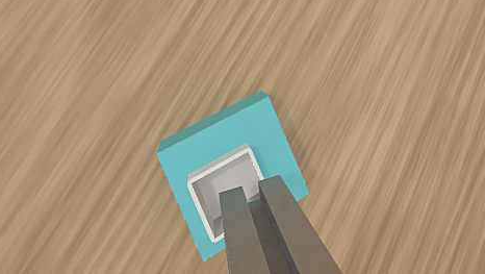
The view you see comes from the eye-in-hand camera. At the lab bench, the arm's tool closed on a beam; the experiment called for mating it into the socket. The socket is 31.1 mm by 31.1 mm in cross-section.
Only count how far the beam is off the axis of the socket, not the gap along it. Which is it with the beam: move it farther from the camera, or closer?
Move it closer to the camera, 7 mm.
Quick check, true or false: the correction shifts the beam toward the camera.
True
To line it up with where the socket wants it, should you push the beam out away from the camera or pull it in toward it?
Pull in
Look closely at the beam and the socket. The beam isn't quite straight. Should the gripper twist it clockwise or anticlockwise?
anticlockwise
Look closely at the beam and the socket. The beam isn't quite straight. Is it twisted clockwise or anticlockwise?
clockwise
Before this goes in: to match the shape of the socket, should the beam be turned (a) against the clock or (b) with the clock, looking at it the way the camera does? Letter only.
a
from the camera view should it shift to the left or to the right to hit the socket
to the left
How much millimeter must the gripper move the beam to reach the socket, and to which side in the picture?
8 mm to the left
